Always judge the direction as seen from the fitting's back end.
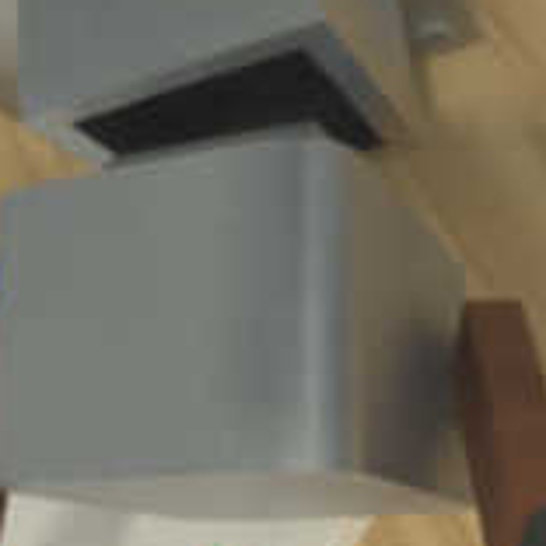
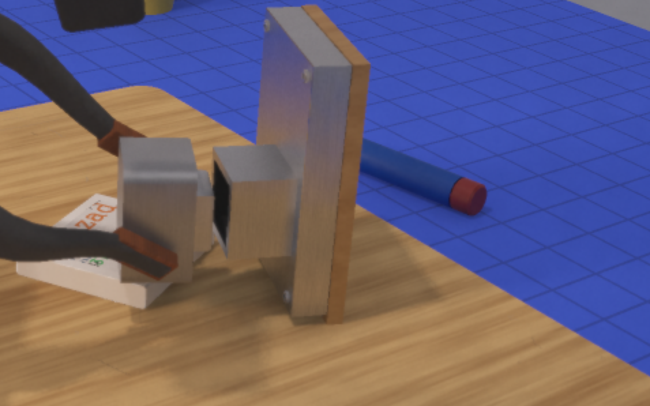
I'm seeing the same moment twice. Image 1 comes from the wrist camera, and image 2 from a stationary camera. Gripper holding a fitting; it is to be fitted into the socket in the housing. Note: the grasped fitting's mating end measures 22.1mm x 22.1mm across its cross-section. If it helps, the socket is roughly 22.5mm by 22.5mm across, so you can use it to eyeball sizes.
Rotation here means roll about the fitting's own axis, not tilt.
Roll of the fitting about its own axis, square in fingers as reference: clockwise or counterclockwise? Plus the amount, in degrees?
25° counterclockwise

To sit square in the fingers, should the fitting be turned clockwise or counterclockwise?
clockwise
